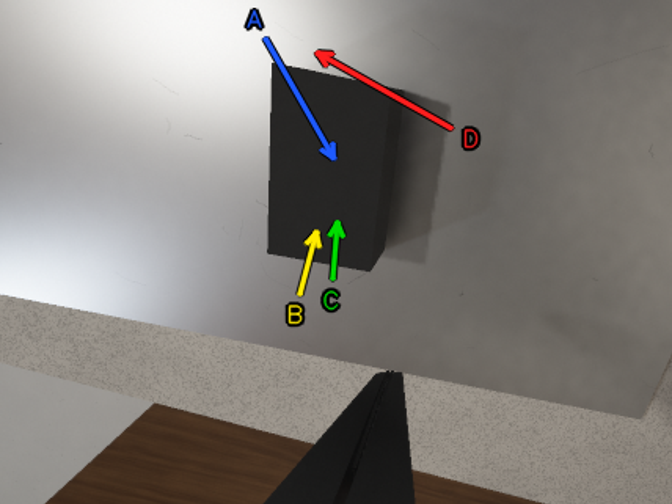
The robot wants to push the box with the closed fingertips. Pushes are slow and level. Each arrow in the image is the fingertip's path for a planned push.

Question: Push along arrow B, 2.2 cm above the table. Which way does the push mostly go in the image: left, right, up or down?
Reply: up

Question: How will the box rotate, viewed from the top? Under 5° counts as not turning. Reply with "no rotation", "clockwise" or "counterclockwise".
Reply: no rotation
